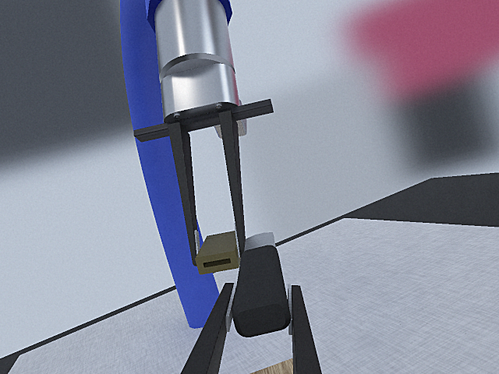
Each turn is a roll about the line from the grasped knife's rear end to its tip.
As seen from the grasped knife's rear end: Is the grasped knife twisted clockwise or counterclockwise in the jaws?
counterclockwise
